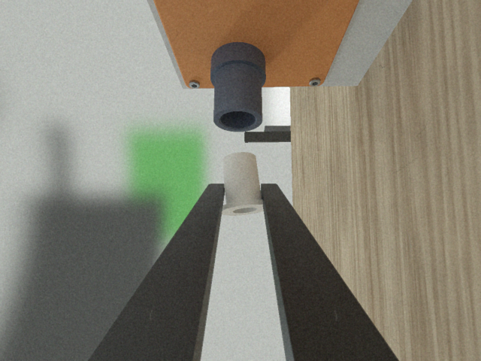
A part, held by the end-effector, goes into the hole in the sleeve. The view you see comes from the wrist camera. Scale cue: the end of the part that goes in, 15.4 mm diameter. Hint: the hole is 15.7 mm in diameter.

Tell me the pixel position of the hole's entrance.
[238, 121]

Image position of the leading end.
[238, 159]

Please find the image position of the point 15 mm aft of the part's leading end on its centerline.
[242, 191]

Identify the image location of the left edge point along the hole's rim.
[220, 121]

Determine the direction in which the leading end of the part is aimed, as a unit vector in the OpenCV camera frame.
[-0.11, -0.95, 0.31]

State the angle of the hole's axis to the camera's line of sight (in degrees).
62

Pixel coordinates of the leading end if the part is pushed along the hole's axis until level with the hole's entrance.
[239, 127]

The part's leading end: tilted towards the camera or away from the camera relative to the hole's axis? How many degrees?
2° away

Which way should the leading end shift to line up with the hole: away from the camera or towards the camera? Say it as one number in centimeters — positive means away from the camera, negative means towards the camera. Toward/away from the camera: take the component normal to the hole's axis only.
-0.60

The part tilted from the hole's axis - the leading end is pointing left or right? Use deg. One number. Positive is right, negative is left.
-6

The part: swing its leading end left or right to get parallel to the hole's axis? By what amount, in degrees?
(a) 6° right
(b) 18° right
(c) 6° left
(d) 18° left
a

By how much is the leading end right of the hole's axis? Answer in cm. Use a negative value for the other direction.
0.05

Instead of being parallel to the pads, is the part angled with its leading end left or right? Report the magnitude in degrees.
6° left
